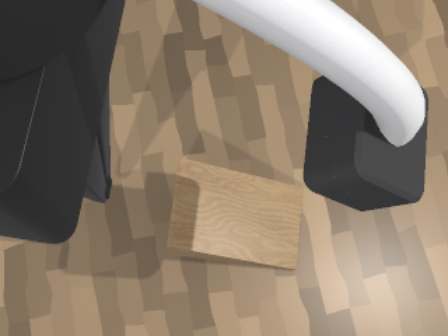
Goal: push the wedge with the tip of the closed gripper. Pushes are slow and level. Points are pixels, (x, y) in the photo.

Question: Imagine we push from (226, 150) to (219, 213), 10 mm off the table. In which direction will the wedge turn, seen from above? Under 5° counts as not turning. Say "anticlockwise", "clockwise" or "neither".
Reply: neither
